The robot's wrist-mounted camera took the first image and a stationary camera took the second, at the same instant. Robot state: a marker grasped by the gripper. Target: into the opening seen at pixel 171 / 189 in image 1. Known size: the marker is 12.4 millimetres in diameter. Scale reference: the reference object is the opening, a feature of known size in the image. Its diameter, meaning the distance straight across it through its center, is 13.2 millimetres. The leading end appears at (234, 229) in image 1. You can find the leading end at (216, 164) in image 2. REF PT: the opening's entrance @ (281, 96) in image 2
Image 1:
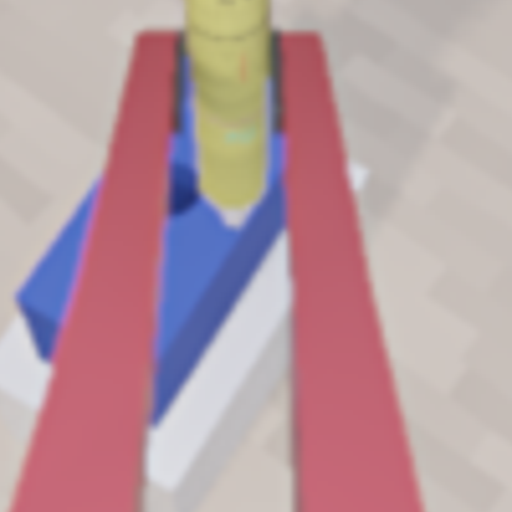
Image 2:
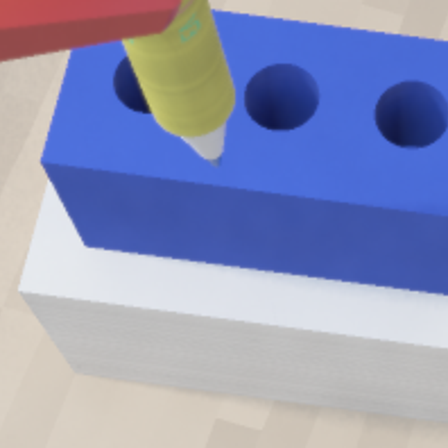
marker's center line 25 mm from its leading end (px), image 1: (233, 175)
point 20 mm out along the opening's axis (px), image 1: (168, 144)
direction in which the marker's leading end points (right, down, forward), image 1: [0.10, 0.48, 0.87]
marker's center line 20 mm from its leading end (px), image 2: (196, 109)
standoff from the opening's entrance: 12 mm
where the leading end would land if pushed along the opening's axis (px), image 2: (224, 193)
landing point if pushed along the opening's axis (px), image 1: (234, 253)

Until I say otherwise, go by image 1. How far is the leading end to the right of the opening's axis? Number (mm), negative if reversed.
13

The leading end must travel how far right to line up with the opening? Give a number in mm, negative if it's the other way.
-13

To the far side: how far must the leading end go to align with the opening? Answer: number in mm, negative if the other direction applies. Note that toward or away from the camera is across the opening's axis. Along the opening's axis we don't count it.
16

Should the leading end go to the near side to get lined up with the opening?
no

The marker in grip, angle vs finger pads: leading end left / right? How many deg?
1° right

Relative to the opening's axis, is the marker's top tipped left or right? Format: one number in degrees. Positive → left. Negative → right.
1

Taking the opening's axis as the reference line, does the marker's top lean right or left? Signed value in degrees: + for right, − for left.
-1

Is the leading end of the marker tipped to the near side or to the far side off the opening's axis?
far side

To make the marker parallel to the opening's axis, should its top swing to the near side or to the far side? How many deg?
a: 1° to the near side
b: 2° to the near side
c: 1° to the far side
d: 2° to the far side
d
